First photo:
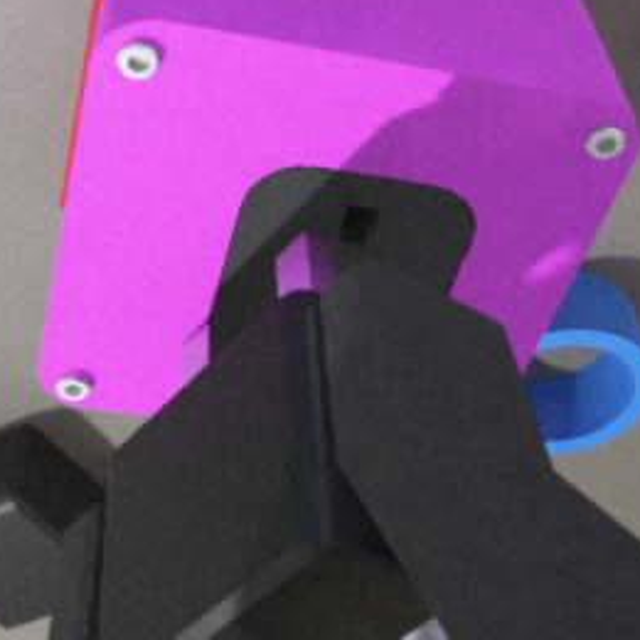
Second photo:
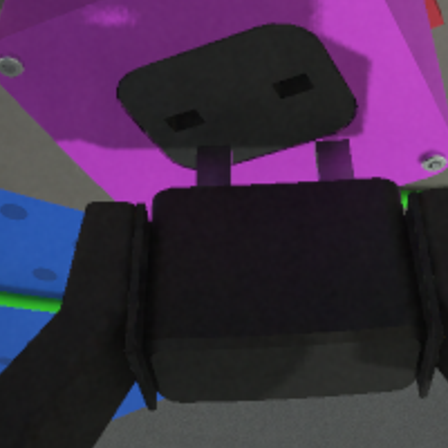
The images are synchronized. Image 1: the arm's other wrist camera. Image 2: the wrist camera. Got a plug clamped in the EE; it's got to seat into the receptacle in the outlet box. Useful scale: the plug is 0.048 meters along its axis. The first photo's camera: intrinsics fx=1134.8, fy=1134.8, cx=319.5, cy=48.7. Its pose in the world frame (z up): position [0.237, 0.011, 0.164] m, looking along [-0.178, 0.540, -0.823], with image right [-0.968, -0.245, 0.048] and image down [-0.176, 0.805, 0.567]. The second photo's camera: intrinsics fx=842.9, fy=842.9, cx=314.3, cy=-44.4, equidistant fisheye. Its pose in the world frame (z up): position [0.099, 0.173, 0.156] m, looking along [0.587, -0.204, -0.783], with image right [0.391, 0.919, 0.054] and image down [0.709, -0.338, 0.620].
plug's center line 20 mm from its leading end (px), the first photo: [260, 424]

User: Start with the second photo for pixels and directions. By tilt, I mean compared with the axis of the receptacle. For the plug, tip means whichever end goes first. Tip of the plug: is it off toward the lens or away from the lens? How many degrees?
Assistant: Away from the lens, 4°

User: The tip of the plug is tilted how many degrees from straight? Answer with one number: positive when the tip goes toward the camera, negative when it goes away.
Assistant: -4°

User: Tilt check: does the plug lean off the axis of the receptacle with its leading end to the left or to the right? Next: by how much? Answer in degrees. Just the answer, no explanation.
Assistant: 1 degree left

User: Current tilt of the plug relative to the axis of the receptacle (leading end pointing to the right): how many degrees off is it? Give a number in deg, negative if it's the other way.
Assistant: -1
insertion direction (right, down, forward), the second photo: [-0.05, -0.62, 0.78]
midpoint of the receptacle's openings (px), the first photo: [336, 283]
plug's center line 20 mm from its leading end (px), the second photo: [278, 233]
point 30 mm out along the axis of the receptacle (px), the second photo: [236, 244]

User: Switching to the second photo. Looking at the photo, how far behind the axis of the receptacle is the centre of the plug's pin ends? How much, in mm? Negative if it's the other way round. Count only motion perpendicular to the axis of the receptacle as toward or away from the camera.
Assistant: 10

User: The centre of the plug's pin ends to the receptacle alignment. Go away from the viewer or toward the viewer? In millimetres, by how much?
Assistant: 10 mm toward

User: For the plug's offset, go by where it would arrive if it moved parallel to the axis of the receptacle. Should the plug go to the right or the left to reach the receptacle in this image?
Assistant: The left

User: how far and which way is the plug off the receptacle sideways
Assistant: 6 mm right
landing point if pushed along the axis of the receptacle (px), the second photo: [272, 137]
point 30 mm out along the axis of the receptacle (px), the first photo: [352, 473]
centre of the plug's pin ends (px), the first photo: [252, 294]
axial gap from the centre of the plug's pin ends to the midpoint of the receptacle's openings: 3 mm
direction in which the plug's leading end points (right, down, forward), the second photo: [-0.08, -0.56, 0.82]
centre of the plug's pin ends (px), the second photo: [273, 148]

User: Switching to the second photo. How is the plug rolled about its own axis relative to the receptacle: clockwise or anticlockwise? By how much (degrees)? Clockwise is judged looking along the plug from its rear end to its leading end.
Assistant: 23 degrees clockwise
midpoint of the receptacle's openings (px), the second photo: [237, 104]
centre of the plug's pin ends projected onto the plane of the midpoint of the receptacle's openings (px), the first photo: [252, 280]

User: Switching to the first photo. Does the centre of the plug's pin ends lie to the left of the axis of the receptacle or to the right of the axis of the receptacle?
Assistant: left
